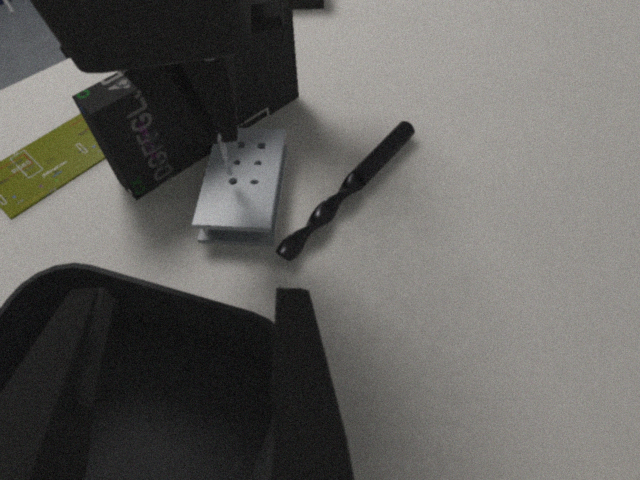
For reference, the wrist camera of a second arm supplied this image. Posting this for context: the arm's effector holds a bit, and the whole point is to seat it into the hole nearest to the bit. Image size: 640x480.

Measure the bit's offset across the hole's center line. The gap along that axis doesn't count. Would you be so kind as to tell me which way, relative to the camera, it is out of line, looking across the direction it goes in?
Toward the camera
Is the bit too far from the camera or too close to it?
Too close to the camera, by 2 mm.
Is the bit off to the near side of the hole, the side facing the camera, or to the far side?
near
